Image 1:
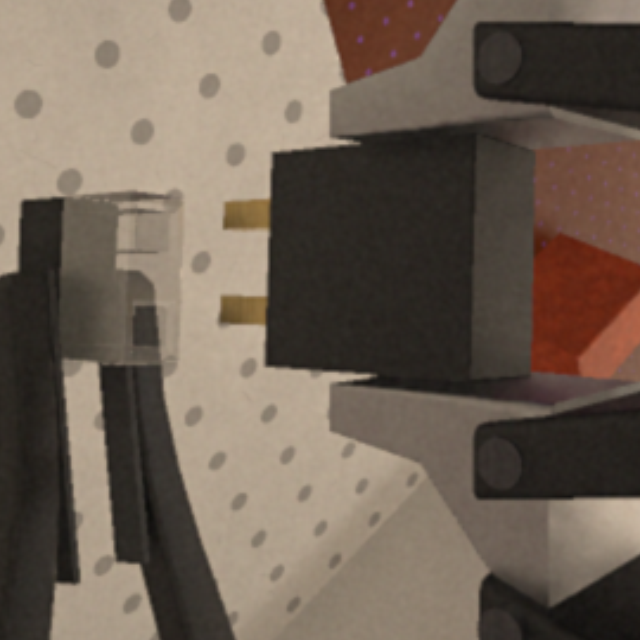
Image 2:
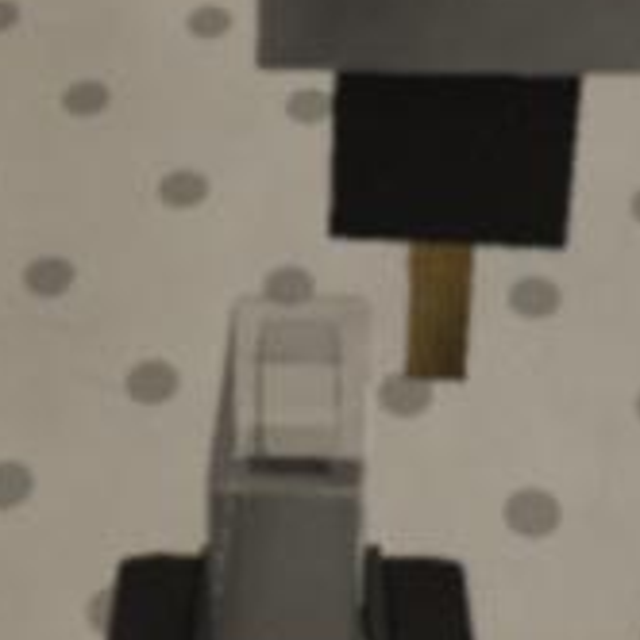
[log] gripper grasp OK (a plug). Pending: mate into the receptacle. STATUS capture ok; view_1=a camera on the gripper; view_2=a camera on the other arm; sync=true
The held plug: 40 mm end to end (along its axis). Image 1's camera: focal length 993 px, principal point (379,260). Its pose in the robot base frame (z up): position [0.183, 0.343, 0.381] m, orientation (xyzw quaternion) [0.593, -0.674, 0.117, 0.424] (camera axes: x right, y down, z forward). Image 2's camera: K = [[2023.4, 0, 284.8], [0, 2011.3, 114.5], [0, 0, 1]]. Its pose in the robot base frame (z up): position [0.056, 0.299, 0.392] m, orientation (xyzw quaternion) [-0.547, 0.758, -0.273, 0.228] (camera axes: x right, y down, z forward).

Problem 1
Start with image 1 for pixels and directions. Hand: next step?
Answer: Shift the plug 2 mm toward the bottom of the picture and 9 mm toward the viewer. Then push it straight in.
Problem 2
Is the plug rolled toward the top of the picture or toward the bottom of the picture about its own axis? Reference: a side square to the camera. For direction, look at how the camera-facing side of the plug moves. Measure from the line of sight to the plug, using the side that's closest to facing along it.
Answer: up
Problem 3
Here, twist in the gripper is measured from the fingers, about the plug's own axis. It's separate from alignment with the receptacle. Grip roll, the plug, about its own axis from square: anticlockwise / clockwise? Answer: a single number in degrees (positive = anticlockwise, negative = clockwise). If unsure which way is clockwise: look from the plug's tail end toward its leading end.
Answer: -3
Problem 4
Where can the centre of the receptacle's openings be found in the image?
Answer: (155,278)
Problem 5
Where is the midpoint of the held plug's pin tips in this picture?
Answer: (231,263)
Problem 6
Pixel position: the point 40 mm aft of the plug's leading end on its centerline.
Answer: (503,259)
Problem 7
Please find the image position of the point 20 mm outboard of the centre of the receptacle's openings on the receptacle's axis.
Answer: (271,278)
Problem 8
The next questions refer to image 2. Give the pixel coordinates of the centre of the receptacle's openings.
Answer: (293,383)
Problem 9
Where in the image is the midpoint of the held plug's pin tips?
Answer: (434,309)
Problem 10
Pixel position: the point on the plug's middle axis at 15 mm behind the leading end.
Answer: (448,98)
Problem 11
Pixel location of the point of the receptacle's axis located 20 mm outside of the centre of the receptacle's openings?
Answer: (293,102)
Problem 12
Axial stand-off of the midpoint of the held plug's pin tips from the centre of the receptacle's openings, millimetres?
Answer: 4 mm
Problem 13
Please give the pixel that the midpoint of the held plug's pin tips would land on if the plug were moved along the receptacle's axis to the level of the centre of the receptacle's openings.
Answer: (432,366)
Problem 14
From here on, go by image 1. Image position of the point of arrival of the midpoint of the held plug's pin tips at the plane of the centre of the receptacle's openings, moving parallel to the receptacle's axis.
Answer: (208,263)
